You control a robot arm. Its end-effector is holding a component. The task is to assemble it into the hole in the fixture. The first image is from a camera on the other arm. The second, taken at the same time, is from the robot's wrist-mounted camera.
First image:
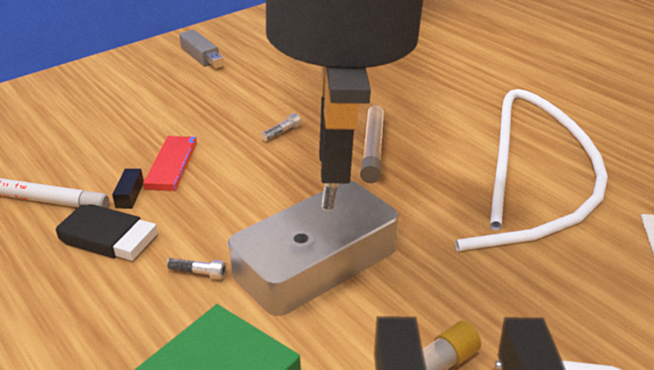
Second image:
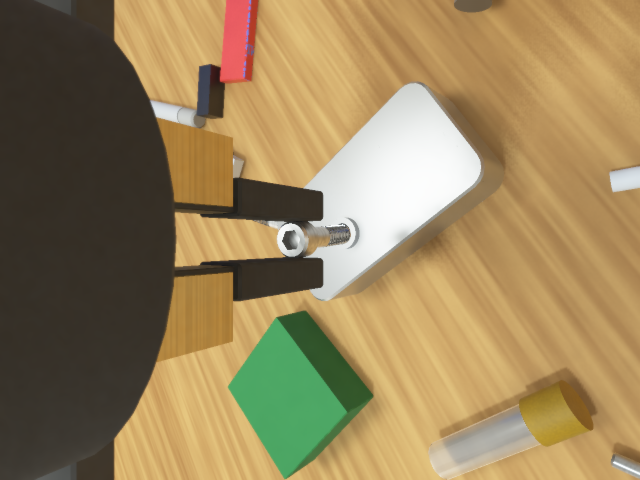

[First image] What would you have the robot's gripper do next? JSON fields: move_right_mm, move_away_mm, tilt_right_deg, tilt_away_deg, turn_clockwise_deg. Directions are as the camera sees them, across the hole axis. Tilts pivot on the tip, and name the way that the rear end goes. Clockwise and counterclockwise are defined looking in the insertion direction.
{"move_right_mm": -12.7, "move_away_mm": 0.0, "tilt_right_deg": -8, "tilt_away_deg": 2, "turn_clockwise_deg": 0}
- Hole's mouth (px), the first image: (301, 238)
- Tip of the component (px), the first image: (327, 206)
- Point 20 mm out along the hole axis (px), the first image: (299, 204)
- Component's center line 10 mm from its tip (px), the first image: (330, 189)
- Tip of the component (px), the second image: (342, 234)
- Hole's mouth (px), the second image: (342, 233)
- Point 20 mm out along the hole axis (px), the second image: (305, 234)
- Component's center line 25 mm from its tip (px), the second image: (297, 239)
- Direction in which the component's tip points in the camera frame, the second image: [0.48, -0.06, 0.87]
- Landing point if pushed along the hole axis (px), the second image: (373, 233)
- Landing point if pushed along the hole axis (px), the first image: (328, 237)
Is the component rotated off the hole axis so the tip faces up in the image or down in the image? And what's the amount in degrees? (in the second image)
Up, 2°
